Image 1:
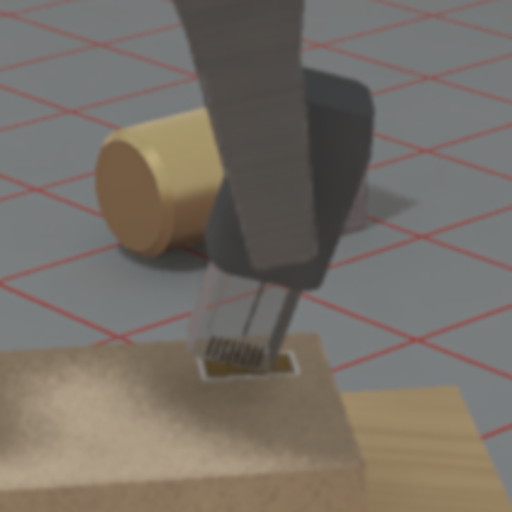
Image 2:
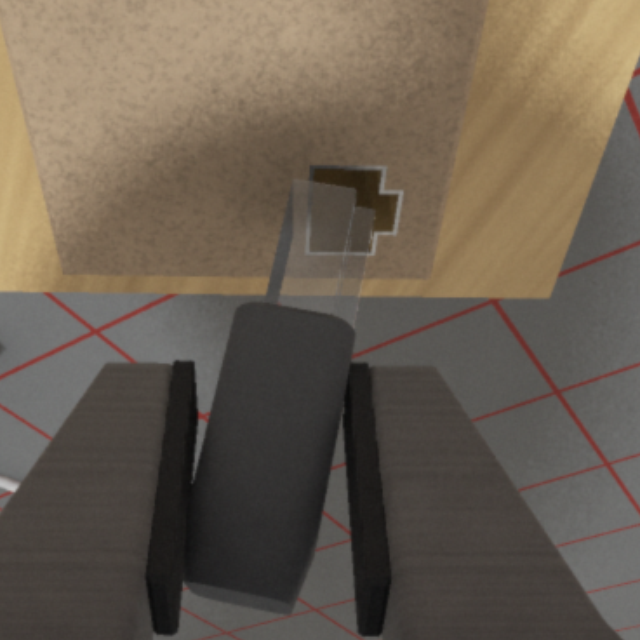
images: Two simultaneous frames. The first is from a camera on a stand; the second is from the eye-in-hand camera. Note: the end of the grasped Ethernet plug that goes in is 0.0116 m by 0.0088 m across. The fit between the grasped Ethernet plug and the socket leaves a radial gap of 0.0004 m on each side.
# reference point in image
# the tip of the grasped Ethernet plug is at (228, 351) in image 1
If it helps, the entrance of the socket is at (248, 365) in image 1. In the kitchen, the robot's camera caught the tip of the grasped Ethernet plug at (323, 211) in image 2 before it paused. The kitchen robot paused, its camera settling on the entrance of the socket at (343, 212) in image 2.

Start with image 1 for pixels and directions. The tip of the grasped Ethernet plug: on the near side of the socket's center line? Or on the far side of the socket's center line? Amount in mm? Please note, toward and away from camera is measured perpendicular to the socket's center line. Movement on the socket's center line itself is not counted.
Near side, 3 mm

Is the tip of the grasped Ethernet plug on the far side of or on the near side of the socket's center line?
Near side

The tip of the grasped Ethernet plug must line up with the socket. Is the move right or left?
Right

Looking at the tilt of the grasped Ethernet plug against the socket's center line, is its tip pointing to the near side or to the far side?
Far side

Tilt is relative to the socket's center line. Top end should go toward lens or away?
away

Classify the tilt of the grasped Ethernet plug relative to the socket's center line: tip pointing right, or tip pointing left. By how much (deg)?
Left, 19°

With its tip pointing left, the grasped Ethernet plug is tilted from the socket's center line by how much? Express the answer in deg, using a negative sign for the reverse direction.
19
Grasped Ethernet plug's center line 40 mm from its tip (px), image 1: (321, 98)
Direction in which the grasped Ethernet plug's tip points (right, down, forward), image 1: [-0.31, 0.77, 0.56]
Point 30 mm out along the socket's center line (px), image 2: (357, 433)
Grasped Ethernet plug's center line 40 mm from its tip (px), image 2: (242, 583)
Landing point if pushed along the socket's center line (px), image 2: (322, 191)
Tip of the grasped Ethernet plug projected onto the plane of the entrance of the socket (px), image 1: (228, 374)
